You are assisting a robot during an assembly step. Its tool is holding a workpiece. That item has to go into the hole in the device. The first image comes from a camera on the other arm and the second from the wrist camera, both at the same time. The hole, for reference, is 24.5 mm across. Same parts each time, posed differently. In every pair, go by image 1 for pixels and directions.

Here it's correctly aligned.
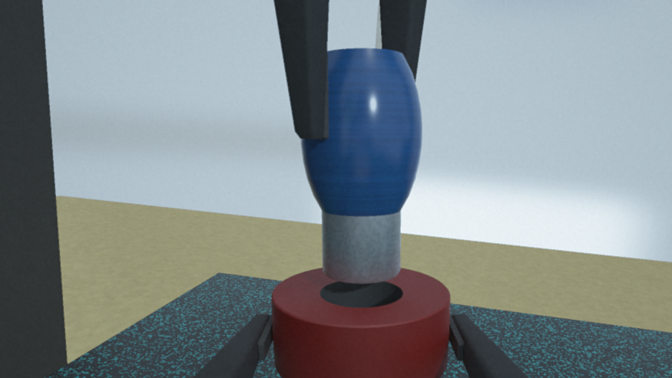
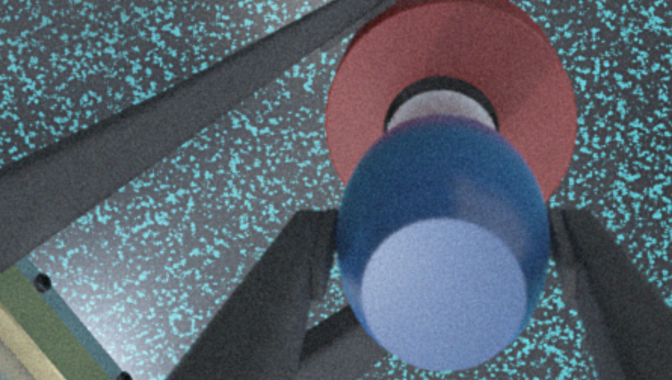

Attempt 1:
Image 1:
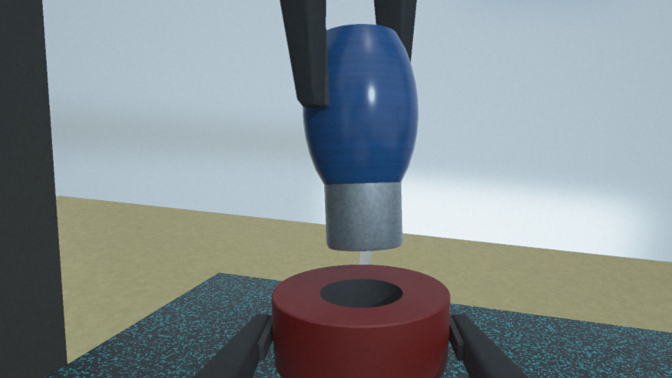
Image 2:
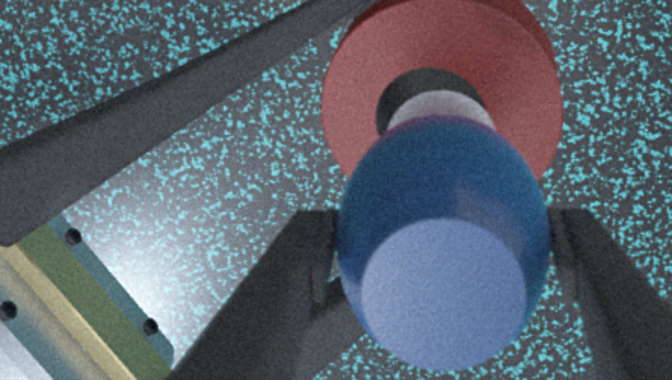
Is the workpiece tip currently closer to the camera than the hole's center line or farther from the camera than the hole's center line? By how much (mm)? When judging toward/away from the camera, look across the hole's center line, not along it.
farther, 3 mm
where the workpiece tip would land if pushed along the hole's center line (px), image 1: (364, 288)
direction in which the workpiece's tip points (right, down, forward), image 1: [0.03, 1.00, 0.08]

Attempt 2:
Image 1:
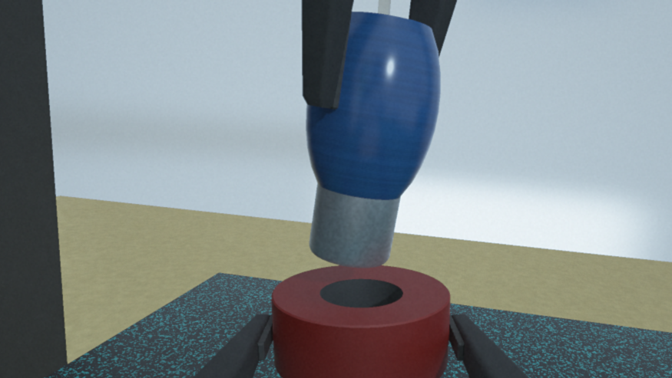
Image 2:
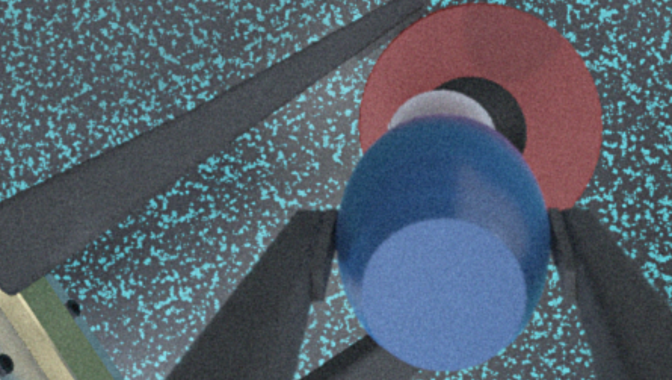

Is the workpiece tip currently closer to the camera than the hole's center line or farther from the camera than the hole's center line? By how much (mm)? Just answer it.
closer, 5 mm
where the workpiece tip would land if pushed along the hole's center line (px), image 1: (349, 298)
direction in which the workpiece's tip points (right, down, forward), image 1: [-0.16, 0.95, 0.26]

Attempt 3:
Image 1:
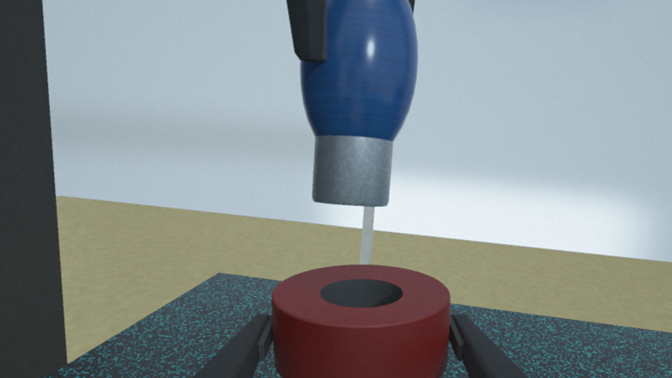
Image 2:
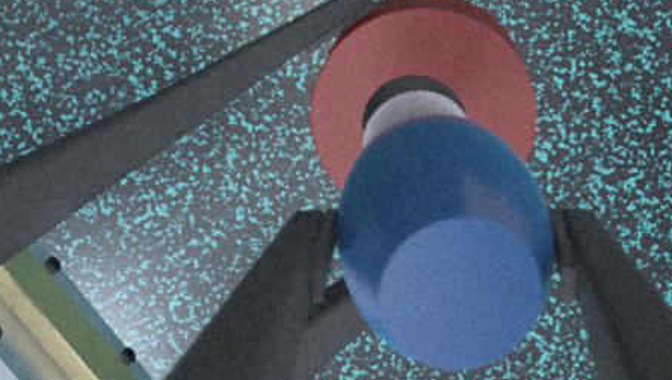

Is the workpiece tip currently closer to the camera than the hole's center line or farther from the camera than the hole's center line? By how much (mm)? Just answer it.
farther, 4 mm
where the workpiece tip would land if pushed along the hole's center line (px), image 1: (350, 287)
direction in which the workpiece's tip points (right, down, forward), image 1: [-0.07, 0.99, 0.09]
